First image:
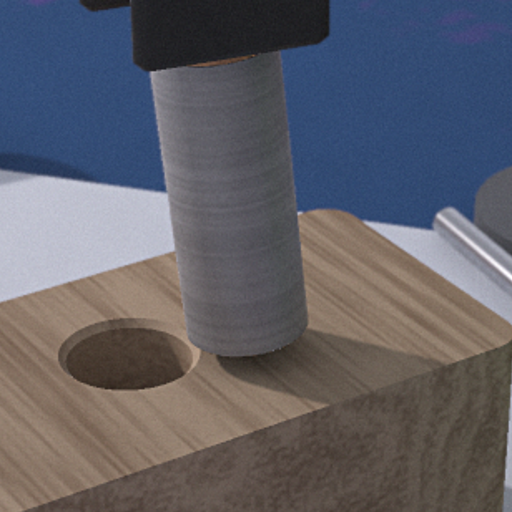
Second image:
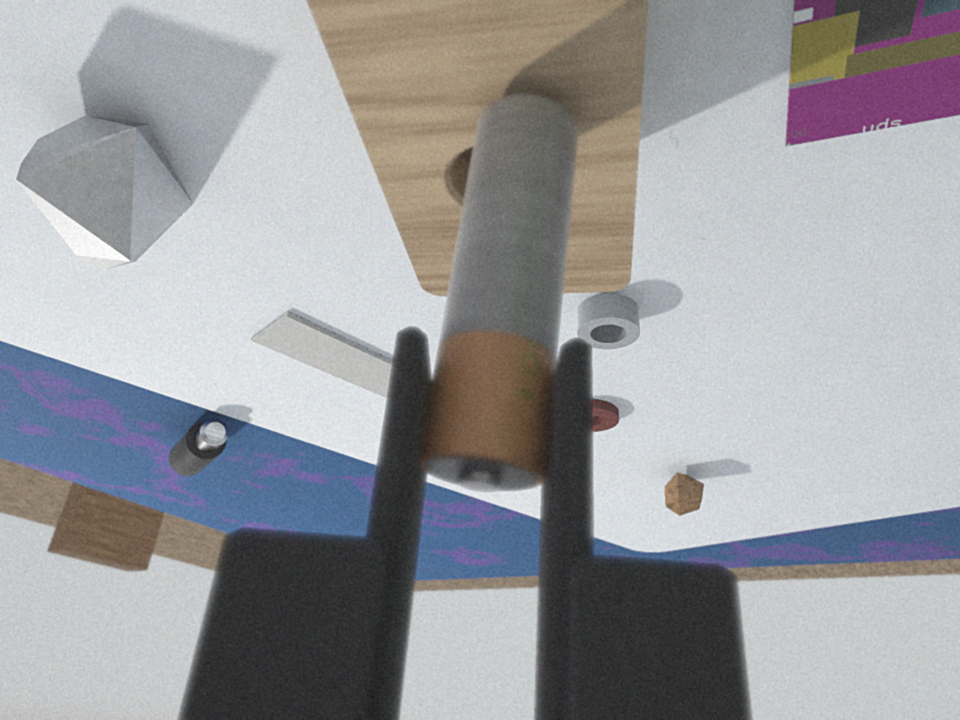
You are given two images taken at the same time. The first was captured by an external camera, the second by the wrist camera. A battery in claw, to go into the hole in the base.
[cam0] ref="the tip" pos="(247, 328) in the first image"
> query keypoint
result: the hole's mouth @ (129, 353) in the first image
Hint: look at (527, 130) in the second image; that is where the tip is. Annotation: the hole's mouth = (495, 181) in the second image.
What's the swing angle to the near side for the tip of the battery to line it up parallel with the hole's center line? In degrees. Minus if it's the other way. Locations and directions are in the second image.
-4.6

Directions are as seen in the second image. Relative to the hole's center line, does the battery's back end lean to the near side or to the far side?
far side

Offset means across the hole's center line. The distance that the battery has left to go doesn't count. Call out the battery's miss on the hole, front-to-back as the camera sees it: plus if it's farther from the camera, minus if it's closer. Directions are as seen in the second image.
-13 mm

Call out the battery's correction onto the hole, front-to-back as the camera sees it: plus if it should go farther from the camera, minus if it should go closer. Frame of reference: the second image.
+13 mm

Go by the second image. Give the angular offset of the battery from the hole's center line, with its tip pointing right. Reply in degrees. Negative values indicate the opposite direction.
3.5

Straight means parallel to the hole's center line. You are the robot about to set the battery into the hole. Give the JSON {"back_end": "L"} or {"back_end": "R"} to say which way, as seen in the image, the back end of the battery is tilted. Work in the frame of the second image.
{"back_end": "L"}

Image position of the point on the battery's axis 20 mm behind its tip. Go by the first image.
(228, 172)

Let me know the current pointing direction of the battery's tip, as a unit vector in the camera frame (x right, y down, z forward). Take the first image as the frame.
[0.10, 0.84, 0.54]

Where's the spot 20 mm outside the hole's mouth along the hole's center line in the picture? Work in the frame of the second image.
(487, 284)

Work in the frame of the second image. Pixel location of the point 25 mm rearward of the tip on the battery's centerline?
(507, 282)

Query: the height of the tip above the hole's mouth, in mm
3

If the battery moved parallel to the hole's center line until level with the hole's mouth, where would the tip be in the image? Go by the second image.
(528, 118)

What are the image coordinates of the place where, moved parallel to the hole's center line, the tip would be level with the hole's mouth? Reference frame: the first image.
(248, 347)

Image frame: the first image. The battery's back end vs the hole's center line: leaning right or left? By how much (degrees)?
5.5° left

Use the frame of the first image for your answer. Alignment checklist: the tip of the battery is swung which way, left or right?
right
